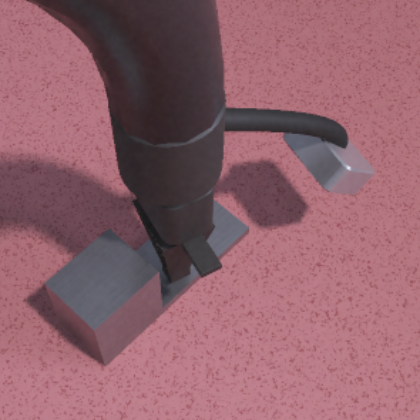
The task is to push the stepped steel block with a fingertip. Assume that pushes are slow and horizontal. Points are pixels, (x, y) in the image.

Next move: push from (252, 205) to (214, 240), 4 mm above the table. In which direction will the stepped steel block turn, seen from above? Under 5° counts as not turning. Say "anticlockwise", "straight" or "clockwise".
straight
